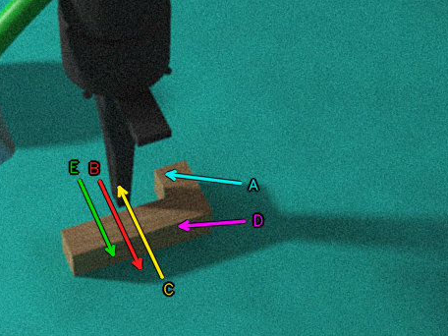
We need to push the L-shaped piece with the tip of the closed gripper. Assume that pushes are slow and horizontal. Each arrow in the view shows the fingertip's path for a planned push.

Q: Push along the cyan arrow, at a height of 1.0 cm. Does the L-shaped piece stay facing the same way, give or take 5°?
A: No.
